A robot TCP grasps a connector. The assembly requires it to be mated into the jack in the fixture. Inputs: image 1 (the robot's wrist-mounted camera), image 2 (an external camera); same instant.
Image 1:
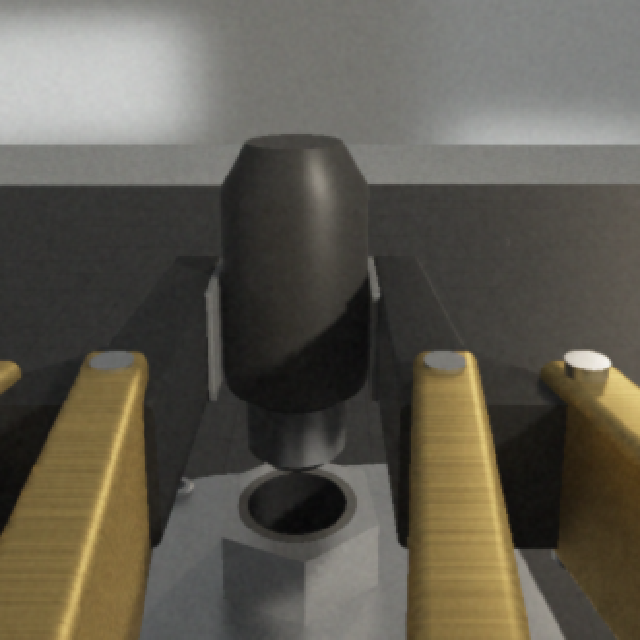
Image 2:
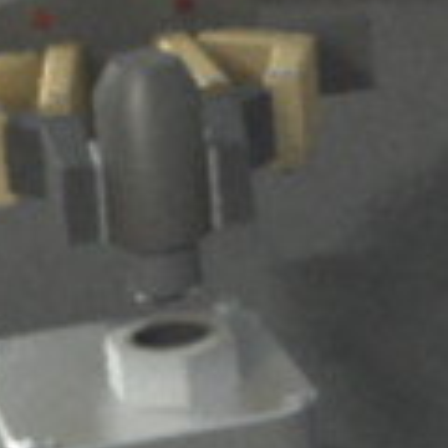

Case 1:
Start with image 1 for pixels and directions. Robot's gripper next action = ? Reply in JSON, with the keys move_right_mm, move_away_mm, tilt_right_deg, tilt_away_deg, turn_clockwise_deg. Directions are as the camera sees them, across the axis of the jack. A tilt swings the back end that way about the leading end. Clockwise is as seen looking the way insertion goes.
{"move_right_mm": 0.0, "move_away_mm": 0.0, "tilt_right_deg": 0, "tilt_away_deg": 0, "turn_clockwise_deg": 0}
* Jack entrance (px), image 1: [297, 502]
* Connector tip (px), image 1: [297, 452]
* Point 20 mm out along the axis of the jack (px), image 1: [296, 393]
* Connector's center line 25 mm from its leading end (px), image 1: [295, 311]
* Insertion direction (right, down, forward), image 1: [0.00, 0.98, 0.21]
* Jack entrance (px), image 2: [169, 335]
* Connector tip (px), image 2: [166, 294]
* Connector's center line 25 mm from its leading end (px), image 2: [155, 182]
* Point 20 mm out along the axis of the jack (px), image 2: [161, 246]
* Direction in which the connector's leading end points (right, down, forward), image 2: [0.07, 0.98, 0.21]
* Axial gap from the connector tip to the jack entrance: 9.3 mm
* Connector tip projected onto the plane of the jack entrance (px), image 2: [169, 335]
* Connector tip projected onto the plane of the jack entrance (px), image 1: [297, 502]
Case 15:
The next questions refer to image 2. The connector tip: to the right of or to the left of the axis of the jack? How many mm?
0.0 mm
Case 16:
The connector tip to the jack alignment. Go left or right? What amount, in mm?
0.0 mm
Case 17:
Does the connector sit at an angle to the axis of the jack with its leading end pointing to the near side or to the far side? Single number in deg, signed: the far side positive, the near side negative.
0
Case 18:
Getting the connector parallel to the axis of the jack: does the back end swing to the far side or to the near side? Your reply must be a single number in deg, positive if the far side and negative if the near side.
0
